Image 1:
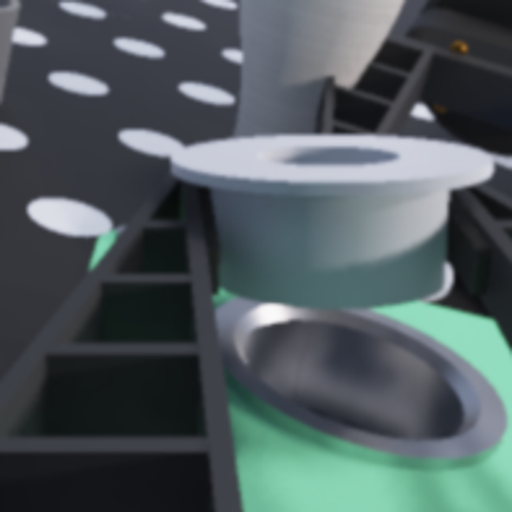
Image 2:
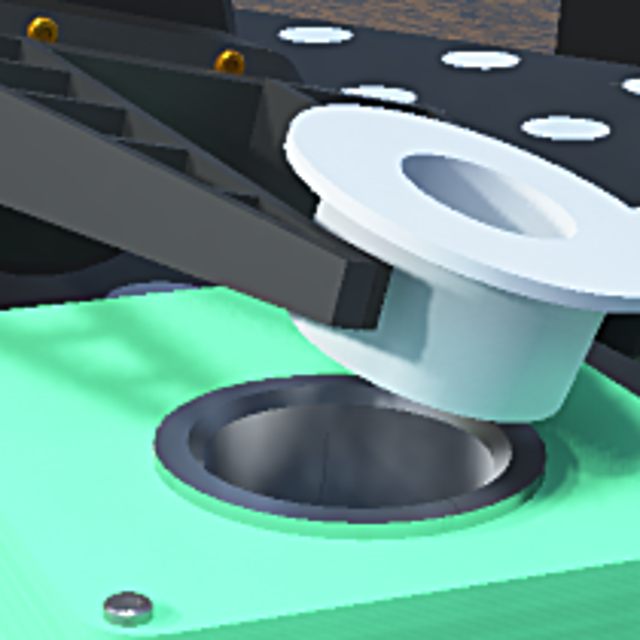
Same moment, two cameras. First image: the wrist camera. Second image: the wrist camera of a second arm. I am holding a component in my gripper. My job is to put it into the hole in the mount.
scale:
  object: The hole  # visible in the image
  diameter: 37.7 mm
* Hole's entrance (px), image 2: (348, 442)
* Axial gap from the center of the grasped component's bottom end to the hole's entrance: 12.9 mm
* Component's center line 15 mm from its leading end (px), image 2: (471, 235)
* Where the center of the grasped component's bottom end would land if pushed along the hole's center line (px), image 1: (305, 346)
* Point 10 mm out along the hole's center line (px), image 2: (352, 368)
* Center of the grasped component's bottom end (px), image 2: (424, 345)
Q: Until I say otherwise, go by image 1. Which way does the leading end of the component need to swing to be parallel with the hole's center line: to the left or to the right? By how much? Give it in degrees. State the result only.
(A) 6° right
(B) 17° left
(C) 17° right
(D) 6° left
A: B
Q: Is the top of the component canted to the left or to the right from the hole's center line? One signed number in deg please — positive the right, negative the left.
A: -17
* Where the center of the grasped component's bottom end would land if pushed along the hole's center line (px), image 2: (416, 441)
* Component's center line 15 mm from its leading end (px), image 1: (327, 187)
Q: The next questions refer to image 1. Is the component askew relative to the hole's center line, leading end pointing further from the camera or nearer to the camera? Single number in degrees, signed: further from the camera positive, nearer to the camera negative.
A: -6
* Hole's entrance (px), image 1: (356, 365)
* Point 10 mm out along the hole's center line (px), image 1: (374, 312)
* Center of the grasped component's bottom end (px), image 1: (327, 277)
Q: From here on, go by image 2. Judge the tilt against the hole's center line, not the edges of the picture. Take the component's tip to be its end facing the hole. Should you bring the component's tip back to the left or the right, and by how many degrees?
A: The right, 18°
